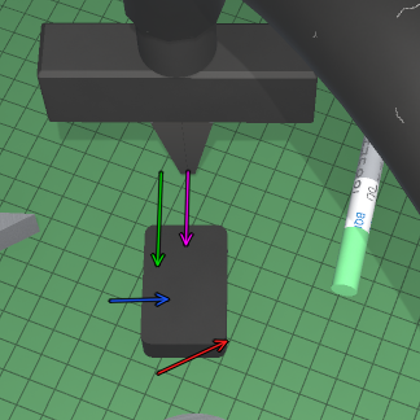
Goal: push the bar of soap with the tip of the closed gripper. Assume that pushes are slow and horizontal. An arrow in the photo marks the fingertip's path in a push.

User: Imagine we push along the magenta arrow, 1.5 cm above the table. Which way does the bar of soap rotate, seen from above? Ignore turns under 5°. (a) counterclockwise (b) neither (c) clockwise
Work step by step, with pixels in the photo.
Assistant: The push goes from (188, 171) to (186, 244).
In the photo, it goes mostly down.
The center of mass is at (185, 290).
The push's line passes through the center of mass.
Pushing down, through the center of mass, slides it with almost no turn.
Answer: b
